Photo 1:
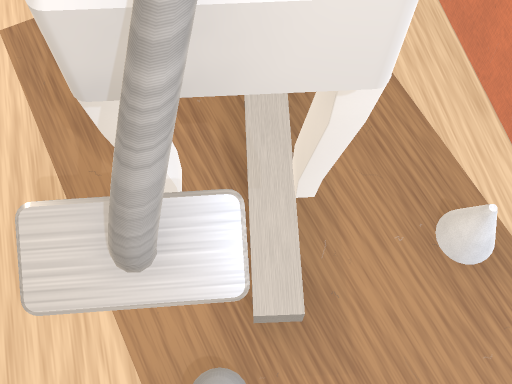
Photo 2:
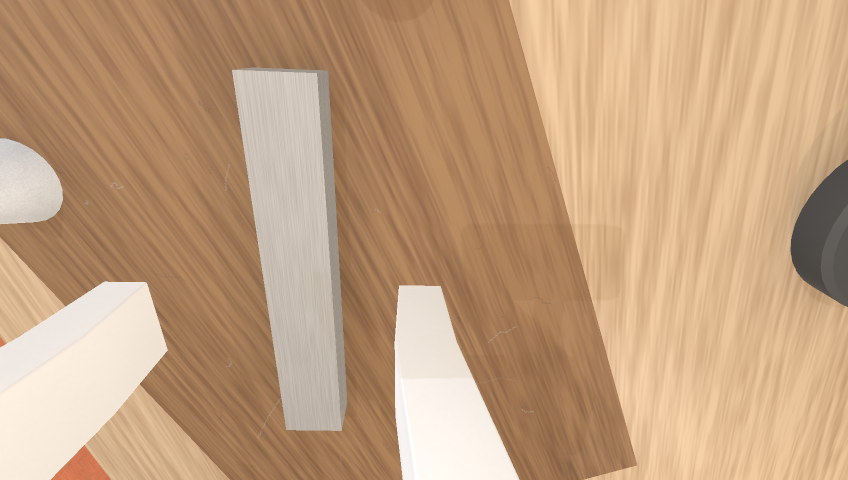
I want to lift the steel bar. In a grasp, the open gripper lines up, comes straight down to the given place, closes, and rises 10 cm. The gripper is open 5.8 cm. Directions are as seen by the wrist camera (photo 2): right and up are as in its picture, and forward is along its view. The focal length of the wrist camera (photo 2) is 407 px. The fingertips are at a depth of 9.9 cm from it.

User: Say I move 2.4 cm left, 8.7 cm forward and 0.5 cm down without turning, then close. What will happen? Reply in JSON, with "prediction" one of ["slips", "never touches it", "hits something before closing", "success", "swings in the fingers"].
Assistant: {"prediction": "never touches it"}
